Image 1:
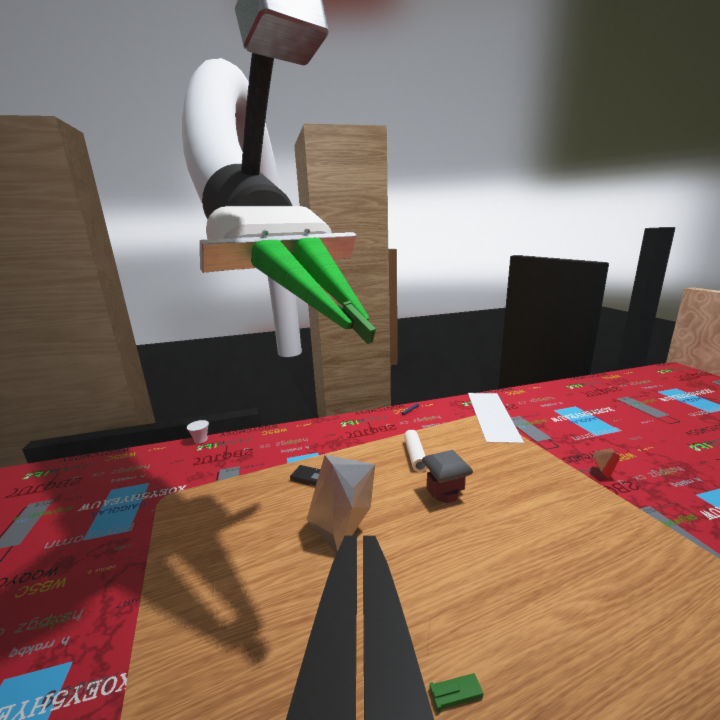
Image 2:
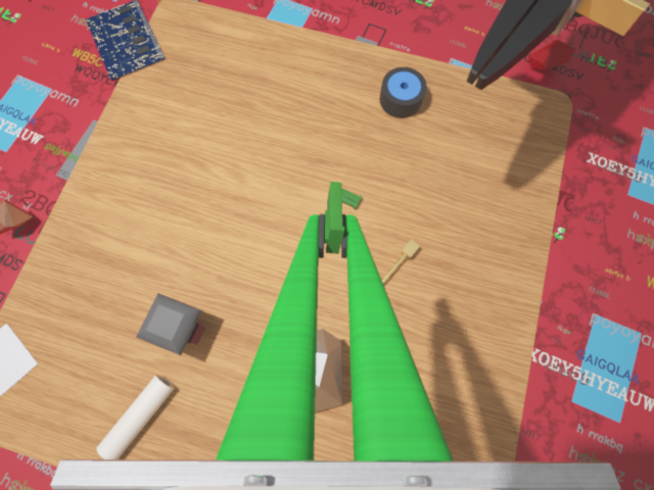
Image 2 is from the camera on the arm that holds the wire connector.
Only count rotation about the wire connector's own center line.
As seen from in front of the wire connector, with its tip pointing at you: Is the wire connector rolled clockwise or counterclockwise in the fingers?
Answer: Counterclockwise

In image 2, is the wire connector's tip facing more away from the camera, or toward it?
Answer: Away
